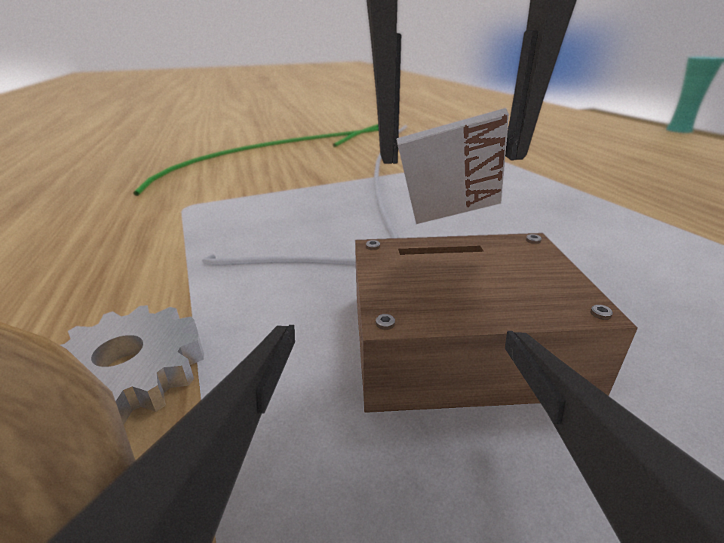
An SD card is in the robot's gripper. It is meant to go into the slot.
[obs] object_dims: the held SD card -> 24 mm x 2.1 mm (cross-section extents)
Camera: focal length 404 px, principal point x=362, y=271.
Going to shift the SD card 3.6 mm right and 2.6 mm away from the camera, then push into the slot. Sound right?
Not yet. That move goes the wrong way. Tilt the SD card's tail end 6 degrees right and 33 degrees away from the camera, pivoting on its leading end. Shift the SD card 3.6 mm left and 2.6 mm away from the camera. Then guide it straight in.

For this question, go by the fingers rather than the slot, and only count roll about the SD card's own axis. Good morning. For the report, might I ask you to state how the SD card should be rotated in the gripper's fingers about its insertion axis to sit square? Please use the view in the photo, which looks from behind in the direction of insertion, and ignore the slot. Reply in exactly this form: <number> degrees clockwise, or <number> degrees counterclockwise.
4 degrees clockwise

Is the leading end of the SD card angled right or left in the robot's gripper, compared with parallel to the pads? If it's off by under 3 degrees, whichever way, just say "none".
right
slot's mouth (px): x=440, y=250
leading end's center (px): x=457, y=211
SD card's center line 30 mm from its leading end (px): x=451, y=132
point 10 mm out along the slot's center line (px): x=443, y=220
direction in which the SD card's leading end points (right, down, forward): [0.24, 0.45, 0.86]
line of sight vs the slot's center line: 62 degrees
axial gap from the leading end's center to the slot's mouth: 14.1 mm
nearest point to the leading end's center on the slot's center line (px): x=444, y=207
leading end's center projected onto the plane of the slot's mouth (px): x=452, y=255
